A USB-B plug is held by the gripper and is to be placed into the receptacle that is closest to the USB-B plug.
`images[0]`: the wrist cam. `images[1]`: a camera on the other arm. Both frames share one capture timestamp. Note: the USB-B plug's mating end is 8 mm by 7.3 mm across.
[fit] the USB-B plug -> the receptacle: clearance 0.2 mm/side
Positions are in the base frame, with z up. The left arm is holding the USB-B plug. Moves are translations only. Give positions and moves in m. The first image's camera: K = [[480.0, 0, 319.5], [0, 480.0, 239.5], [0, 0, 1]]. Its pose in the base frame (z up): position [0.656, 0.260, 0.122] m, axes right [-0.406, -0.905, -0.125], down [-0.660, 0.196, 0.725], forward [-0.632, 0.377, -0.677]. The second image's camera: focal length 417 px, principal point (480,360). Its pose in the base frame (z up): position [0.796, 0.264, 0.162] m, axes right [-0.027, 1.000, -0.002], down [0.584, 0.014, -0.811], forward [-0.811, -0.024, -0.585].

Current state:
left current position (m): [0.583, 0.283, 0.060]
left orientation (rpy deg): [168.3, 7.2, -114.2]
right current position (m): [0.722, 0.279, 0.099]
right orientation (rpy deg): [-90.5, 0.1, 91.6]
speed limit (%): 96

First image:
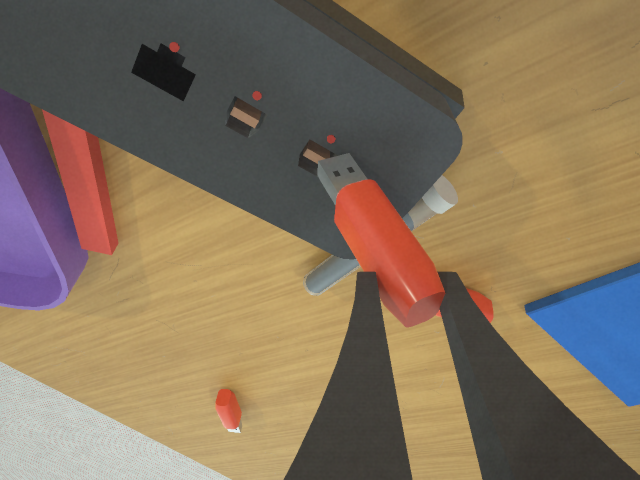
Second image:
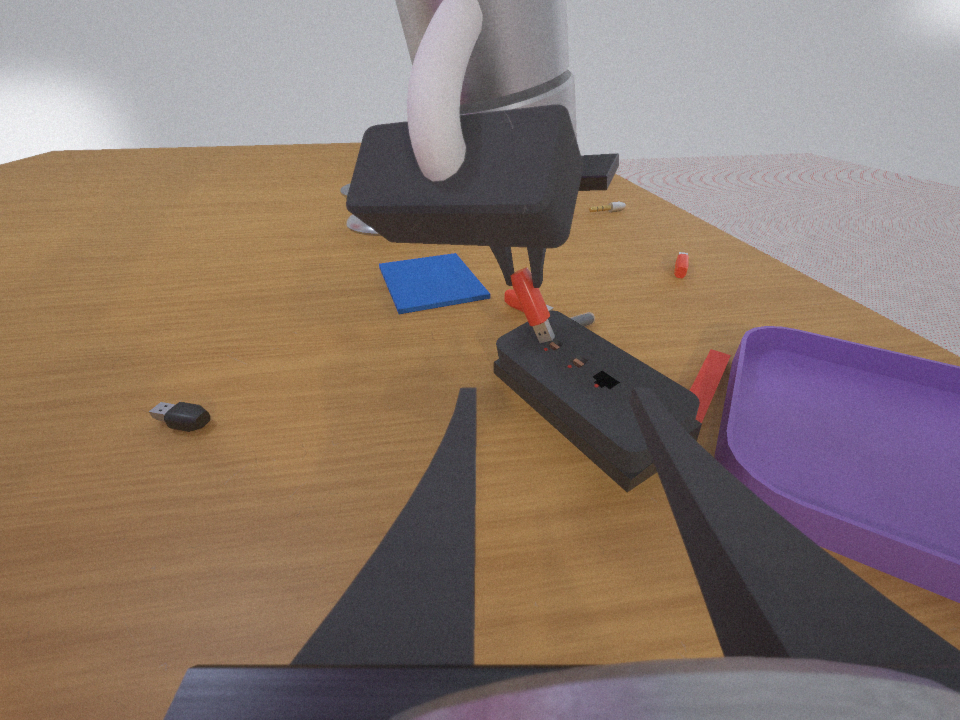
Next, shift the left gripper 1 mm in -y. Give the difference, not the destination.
[0.000, -0.001, 0.000]

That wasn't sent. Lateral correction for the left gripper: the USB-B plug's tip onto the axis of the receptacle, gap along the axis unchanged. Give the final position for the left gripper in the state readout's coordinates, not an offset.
[0.585, 0.286, 0.060]
